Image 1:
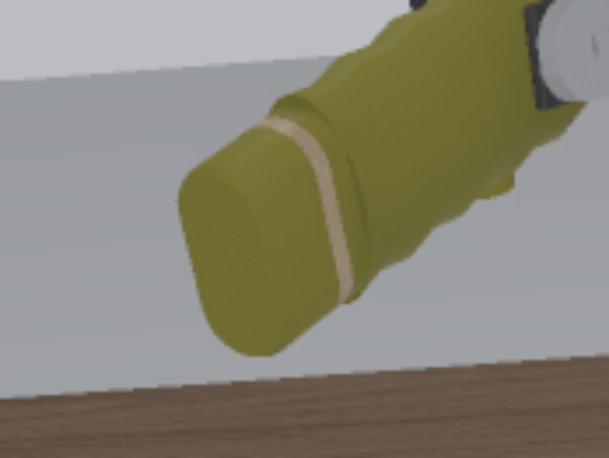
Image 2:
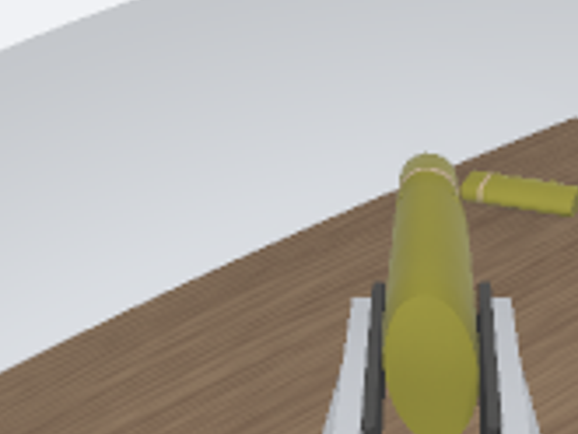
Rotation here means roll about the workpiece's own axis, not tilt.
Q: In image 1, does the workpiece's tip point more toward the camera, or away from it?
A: Toward

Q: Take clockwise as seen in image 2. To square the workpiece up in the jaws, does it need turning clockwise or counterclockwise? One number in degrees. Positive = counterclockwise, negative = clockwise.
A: -7
